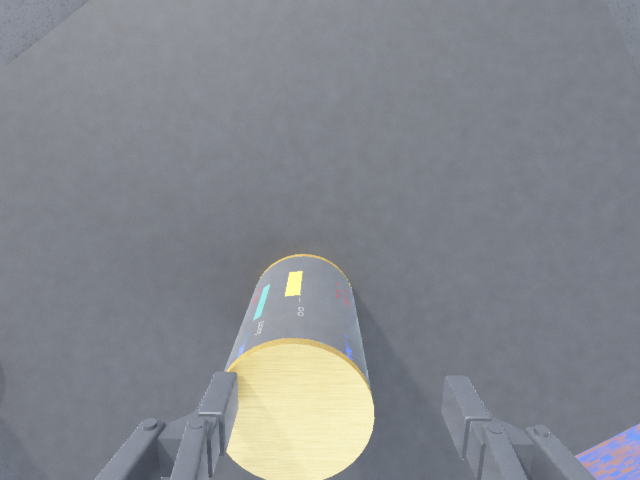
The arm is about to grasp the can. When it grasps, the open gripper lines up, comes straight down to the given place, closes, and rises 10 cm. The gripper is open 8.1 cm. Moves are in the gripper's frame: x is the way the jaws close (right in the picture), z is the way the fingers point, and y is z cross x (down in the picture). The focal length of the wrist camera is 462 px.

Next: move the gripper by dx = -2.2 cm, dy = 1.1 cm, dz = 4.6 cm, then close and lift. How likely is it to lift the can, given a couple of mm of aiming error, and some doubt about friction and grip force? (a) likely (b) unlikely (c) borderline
a

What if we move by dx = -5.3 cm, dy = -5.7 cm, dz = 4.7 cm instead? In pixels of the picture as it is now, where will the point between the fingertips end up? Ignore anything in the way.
[224, 223]

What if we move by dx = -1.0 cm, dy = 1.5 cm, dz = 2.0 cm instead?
[314, 396]
